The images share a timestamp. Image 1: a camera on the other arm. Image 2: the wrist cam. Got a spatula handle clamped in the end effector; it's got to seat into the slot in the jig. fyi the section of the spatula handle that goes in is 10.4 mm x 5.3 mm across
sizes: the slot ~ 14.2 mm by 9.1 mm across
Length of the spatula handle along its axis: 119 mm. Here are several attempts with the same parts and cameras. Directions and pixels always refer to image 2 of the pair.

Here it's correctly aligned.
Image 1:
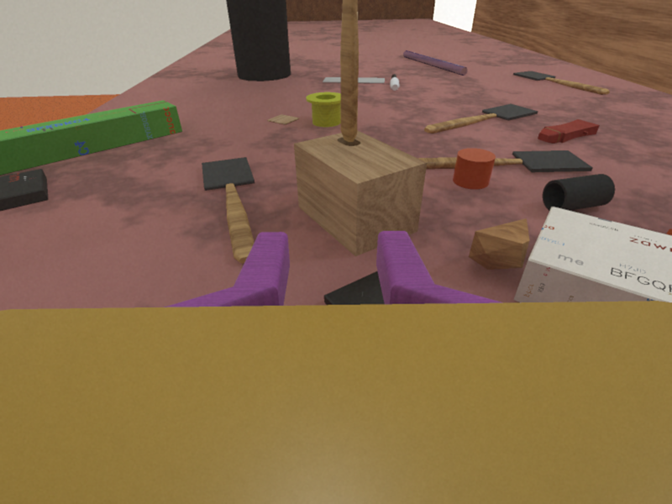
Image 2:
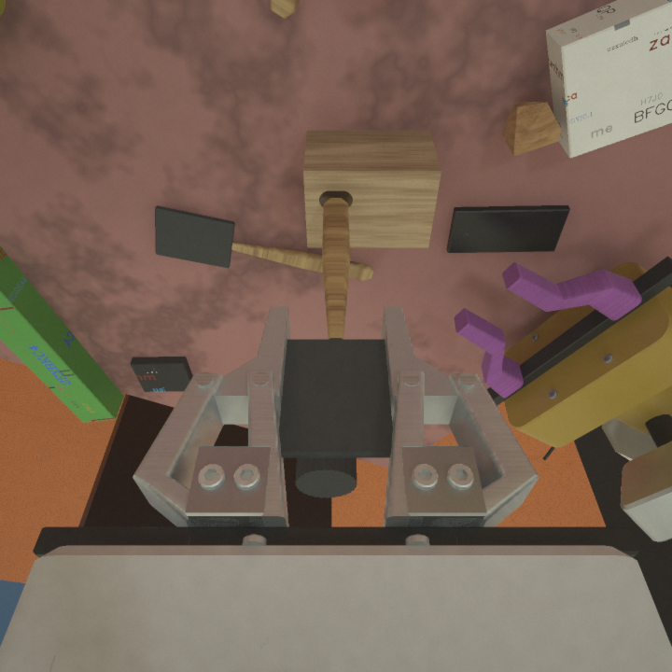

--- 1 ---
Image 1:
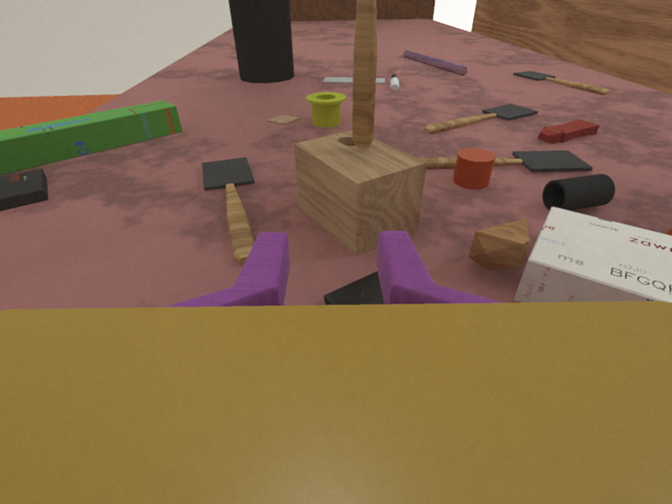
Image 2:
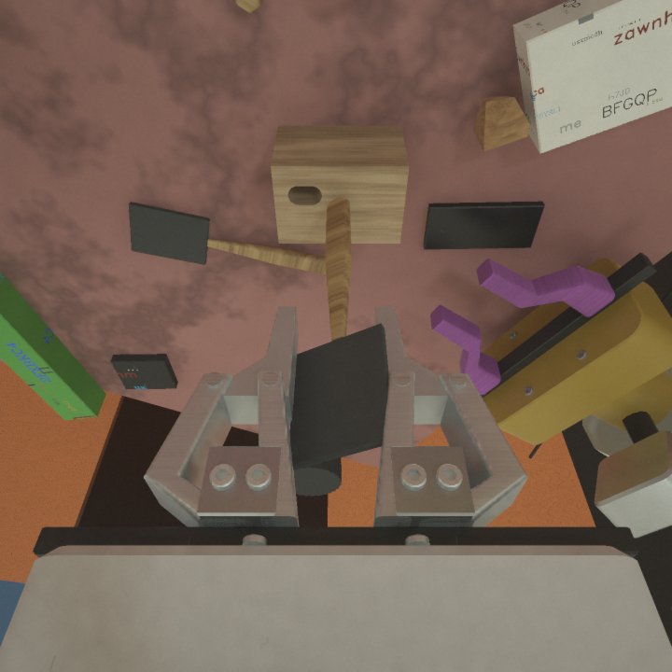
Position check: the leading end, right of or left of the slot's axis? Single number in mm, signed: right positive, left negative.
14

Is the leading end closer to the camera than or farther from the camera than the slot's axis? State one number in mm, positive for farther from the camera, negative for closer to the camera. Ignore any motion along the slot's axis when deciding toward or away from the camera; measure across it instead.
1

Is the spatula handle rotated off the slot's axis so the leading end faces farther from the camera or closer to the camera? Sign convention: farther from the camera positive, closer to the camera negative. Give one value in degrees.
0
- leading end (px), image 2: [338, 201]
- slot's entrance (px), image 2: [304, 195]
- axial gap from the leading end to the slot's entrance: 2 mm

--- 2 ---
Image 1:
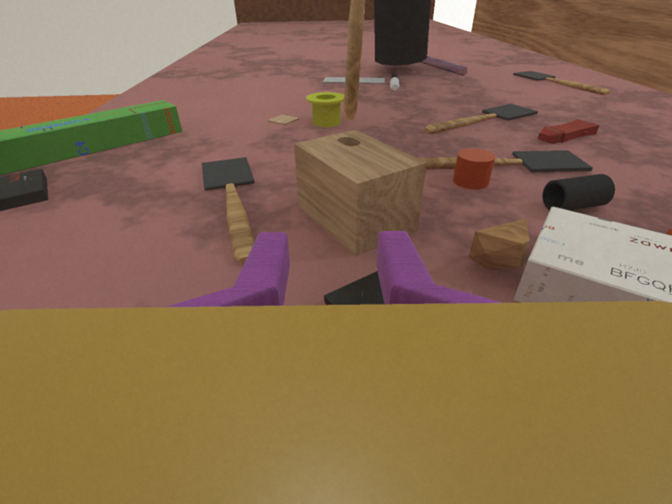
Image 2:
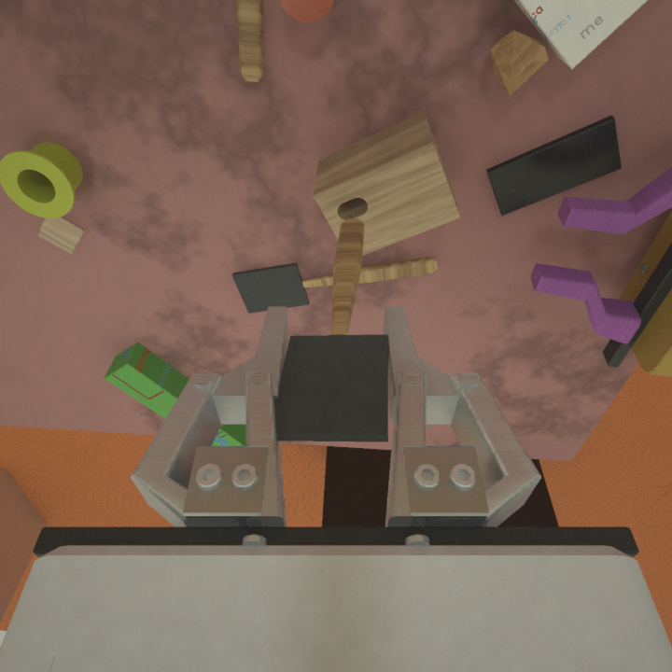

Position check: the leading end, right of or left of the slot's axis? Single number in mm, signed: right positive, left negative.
0

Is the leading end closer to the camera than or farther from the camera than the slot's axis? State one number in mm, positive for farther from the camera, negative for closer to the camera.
0

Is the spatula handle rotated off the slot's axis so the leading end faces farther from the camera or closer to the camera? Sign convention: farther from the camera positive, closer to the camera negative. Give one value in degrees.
4
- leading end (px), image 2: [352, 222]
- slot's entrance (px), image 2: [352, 209]
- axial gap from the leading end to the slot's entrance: 12 mm

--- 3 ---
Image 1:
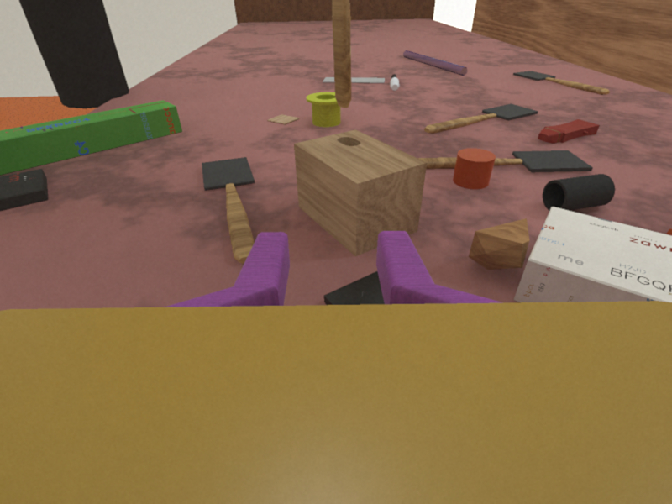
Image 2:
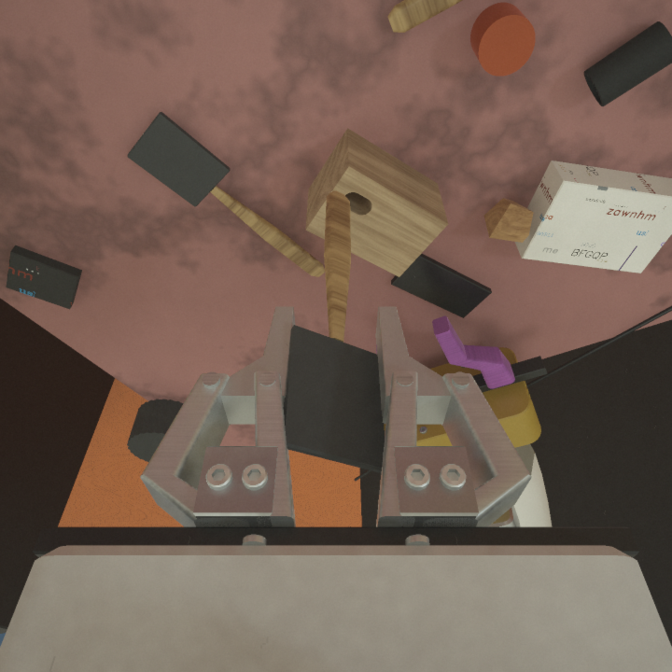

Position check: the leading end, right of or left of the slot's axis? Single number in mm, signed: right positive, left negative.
-8

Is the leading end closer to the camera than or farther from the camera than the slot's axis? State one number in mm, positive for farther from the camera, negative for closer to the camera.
-13

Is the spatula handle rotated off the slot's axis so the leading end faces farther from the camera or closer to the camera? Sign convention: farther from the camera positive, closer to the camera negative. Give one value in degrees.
-2
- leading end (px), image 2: [338, 195]
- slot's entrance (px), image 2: [357, 203]
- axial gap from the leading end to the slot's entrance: 13 mm

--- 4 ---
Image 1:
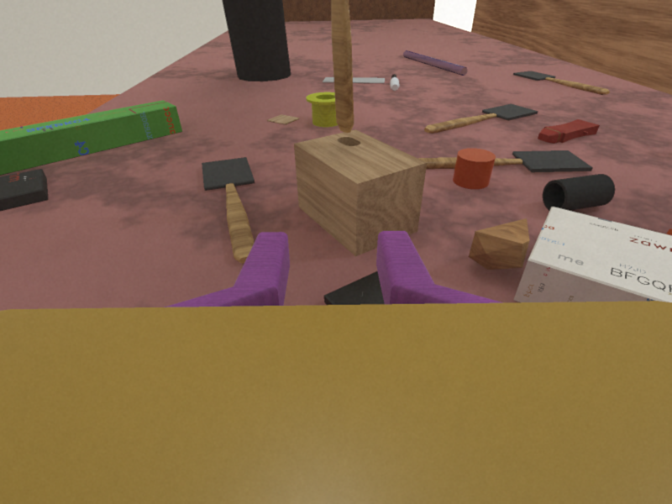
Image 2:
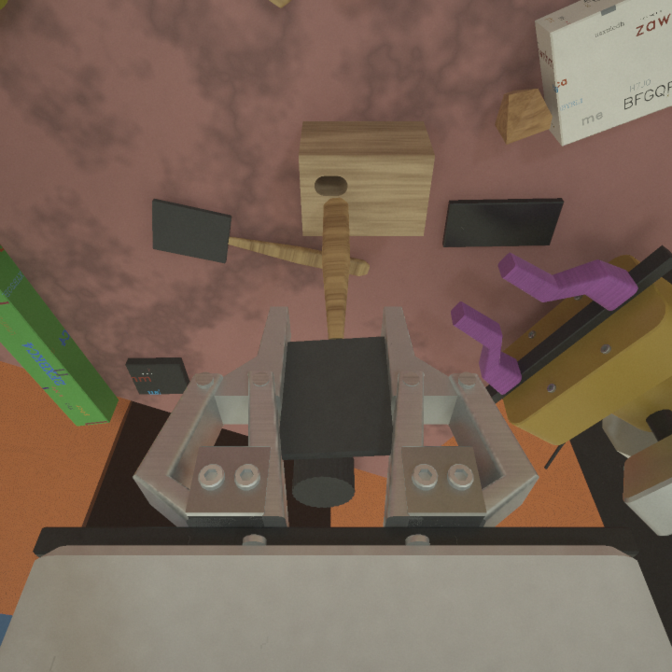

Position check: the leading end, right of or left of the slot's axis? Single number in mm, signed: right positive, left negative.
2

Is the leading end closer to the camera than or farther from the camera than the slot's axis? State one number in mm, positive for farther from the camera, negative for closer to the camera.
3

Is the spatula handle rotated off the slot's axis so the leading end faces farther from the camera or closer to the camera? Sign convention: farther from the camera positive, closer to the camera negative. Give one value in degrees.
-3
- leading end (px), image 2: [336, 201]
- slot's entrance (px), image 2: [331, 186]
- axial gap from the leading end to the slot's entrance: 6 mm
